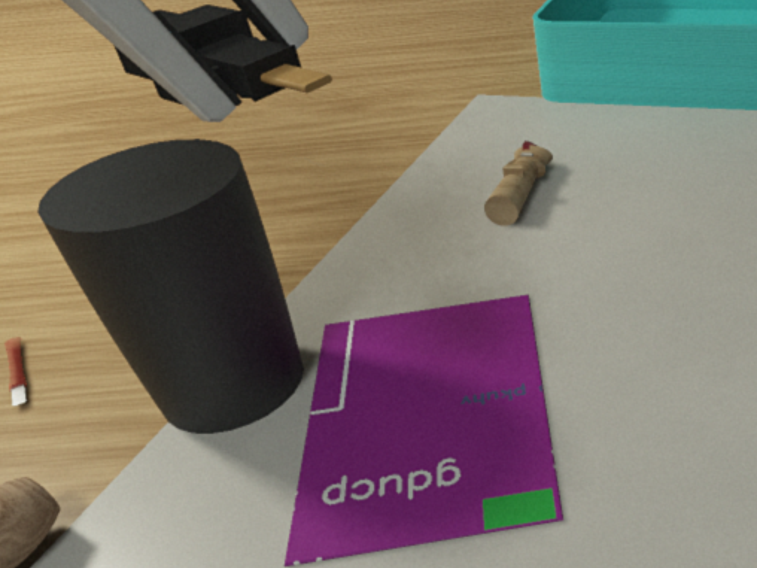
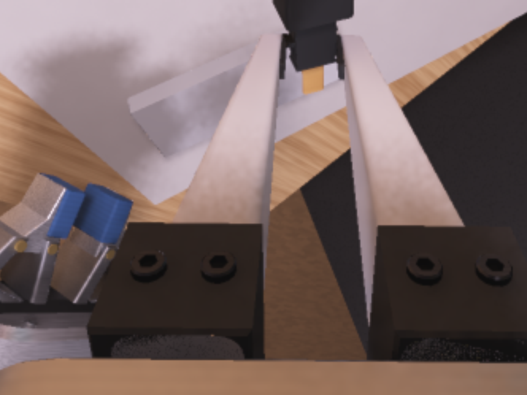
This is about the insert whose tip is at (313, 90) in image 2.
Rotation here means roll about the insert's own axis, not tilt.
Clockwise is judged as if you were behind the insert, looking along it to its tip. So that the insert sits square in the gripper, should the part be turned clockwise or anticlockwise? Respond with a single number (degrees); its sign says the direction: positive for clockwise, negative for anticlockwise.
19.4
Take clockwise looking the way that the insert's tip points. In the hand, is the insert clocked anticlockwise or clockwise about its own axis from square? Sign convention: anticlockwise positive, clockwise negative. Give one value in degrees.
19.4
